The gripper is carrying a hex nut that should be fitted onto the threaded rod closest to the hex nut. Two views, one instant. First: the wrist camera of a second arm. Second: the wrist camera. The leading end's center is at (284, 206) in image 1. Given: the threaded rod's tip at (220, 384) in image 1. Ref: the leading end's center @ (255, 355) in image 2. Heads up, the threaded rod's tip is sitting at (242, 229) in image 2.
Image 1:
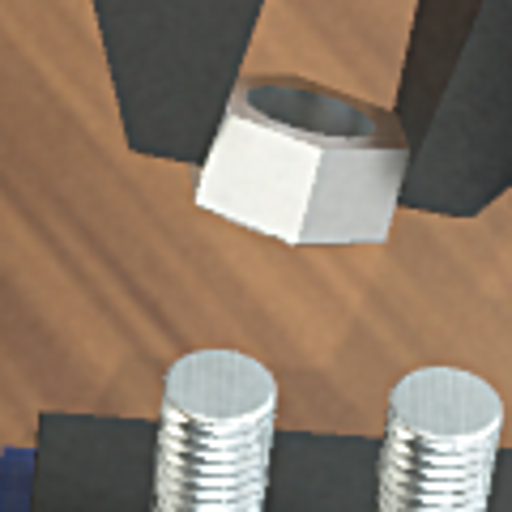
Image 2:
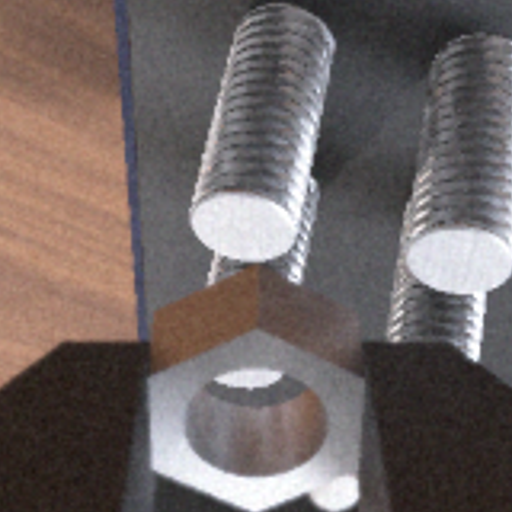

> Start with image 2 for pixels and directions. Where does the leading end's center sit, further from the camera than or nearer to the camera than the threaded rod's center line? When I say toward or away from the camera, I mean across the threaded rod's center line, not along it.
nearer
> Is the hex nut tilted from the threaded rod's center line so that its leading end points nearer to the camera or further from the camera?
further
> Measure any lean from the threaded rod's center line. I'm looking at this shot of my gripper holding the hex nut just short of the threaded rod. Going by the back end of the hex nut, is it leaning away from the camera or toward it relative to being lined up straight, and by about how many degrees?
Toward the camera, 19°
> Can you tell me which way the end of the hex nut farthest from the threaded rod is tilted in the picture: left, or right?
Right
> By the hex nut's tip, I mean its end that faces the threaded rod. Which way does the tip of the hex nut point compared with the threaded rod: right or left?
Left
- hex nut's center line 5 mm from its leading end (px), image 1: (302, 136)
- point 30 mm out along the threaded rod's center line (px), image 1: (261, 21)
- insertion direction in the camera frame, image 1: [-0.06, 0.73, 0.68]
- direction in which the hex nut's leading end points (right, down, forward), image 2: [0.00, -0.66, 0.75]
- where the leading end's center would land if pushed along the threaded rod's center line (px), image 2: (287, 202)
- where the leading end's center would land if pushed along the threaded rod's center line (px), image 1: (266, 352)
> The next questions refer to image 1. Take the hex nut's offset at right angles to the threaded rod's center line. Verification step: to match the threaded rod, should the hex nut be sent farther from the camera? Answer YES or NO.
NO
